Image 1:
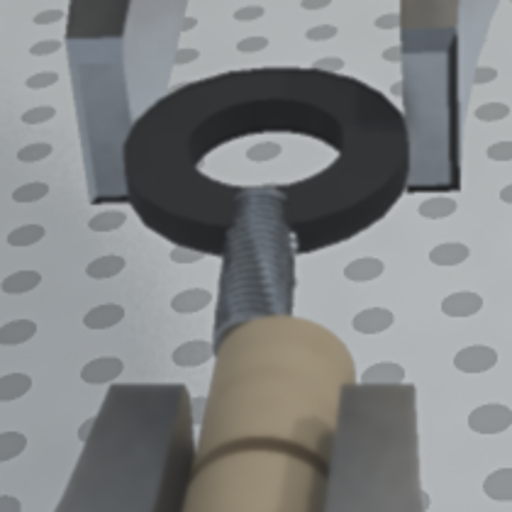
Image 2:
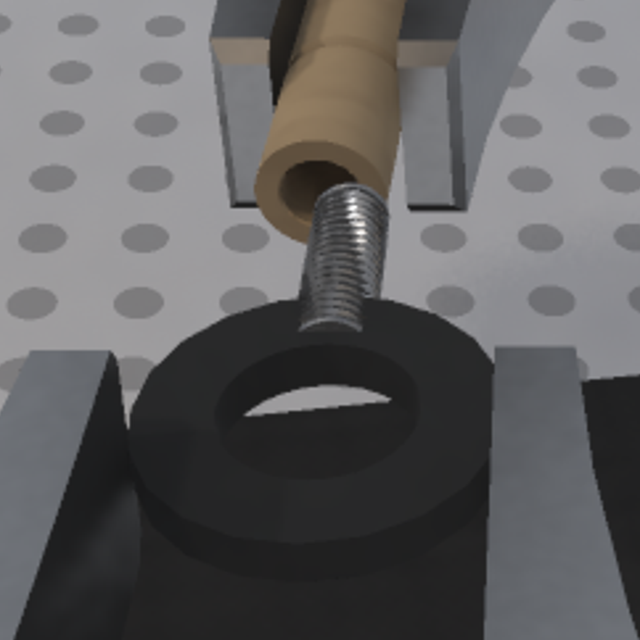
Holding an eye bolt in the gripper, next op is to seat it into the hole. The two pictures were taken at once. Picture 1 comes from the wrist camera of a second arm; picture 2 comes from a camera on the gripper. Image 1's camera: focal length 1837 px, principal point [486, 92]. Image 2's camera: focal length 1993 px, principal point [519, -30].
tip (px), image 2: [352, 213]

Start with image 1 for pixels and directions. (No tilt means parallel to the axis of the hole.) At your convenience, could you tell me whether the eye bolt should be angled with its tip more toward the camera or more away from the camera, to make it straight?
Toward
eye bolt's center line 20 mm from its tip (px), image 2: [312, 482]
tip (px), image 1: [250, 348]
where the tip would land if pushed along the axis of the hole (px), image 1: [246, 370]
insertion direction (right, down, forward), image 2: [0.06, -0.51, 0.86]

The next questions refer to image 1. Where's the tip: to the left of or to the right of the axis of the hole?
left

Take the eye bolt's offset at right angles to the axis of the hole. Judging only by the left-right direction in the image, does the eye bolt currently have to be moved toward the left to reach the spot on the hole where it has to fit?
No
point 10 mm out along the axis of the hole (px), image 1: [303, 257]
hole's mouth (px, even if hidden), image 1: [285, 373]
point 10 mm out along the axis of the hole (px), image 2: [289, 322]
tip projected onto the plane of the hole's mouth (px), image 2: [356, 192]
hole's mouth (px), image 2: [320, 194]
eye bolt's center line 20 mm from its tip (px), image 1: [270, 127]

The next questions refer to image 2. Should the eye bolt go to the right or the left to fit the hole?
It should go to the left.

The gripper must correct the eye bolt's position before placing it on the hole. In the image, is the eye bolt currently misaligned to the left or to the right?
To the right
